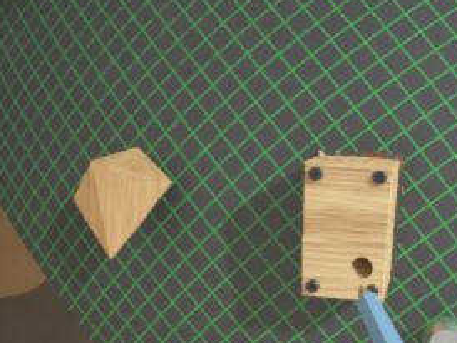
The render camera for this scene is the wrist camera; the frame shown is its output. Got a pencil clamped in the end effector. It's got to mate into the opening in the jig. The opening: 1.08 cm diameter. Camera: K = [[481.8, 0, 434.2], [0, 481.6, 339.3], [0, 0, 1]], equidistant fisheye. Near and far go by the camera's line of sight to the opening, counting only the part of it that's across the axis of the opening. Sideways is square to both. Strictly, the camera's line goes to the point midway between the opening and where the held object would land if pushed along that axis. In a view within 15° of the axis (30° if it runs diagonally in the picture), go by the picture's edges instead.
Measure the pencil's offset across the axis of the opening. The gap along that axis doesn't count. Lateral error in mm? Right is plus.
2.9 mm
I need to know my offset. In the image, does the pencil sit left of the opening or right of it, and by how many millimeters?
Right of it, 2.9 mm
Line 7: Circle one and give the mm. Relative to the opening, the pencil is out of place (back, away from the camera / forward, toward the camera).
Back, away from the camera, 1.6 mm
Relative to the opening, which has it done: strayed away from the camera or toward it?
away
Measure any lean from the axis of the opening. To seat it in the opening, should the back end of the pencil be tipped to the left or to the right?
left
